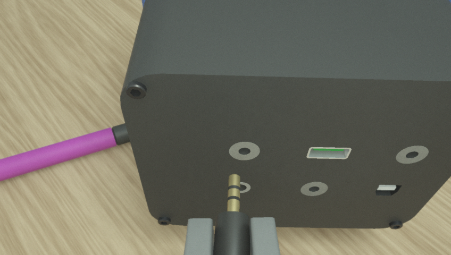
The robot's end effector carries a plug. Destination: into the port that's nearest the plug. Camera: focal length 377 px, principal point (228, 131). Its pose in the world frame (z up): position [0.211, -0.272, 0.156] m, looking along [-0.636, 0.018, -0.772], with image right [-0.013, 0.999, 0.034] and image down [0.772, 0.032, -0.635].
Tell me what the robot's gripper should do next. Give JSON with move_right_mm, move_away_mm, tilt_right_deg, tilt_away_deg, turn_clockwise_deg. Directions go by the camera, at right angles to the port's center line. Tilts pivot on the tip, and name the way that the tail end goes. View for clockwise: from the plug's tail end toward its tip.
{"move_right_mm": 3.2, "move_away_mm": 0.4, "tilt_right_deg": 2, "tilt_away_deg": -1, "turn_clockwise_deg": 0}

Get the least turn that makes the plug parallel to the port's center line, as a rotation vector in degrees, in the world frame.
[0, -2, 2]

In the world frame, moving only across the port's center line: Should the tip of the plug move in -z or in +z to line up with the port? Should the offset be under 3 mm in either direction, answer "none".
none

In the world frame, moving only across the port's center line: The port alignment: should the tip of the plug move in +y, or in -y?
+y

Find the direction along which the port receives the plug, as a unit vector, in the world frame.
[-1.00, -0.01, 0.00]
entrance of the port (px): (244, 151)
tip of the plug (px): (234, 175)
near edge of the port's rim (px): (244, 147)
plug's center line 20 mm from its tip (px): (232, 239)
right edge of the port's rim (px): (250, 151)
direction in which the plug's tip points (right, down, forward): [0.04, -0.79, 0.61]
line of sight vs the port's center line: 54°
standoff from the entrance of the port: 0.95 cm
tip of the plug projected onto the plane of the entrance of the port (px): (234, 150)
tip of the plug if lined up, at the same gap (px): (245, 176)
